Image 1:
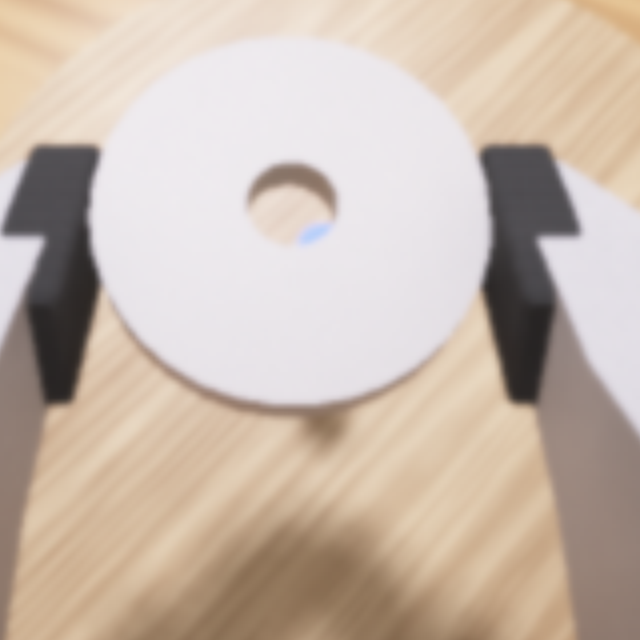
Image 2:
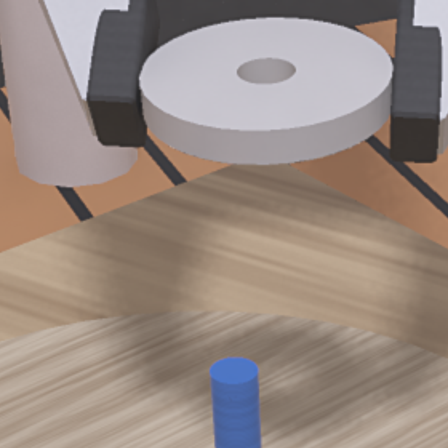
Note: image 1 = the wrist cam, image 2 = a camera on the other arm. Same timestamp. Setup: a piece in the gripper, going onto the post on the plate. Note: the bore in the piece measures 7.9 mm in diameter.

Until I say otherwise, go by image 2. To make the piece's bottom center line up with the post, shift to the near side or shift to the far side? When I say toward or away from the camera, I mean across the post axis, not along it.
Near side
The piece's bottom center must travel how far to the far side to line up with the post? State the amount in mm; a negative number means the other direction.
-9.8
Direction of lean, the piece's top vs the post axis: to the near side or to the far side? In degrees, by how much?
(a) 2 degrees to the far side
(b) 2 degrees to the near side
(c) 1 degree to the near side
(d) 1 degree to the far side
b
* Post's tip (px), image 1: (324, 249)
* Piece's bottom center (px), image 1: (289, 226)
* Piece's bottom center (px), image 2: (268, 105)
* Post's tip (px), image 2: (233, 370)
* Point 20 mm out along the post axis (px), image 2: (227, 246)
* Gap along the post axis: 35.7 mm
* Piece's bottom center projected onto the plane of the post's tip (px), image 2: (276, 332)
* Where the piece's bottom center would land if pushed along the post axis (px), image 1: (283, 332)
